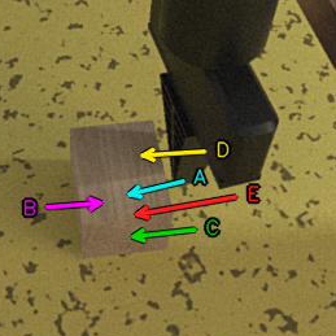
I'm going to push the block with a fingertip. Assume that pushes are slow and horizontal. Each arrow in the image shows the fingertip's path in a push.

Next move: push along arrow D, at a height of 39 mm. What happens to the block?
It slides, and turns counterclockwise by about 15° (seen from above).
